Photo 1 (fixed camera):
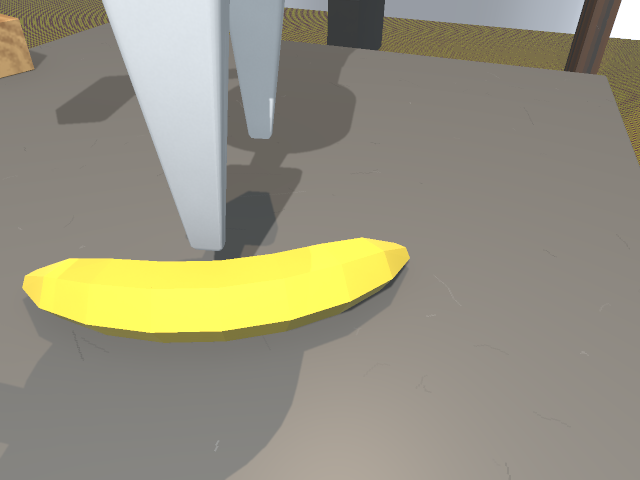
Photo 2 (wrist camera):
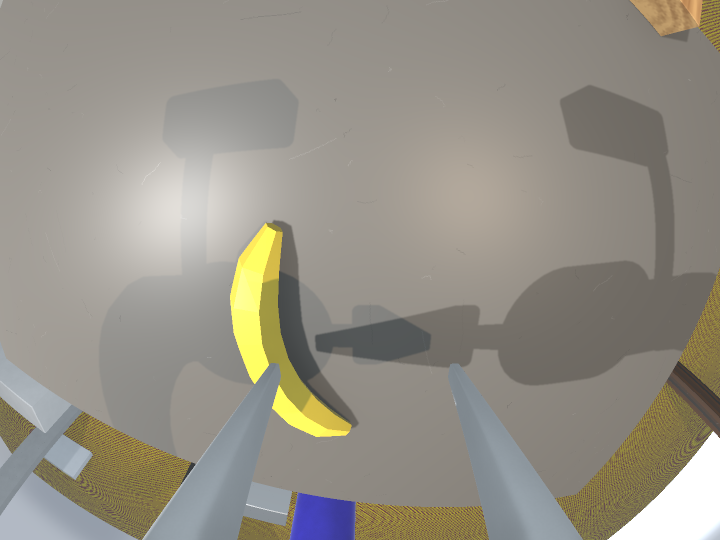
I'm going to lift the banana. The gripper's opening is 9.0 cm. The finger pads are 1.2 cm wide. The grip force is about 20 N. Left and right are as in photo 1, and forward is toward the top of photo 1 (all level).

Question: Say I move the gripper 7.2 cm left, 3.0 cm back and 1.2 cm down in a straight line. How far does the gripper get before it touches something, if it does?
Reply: About 1.6 cm
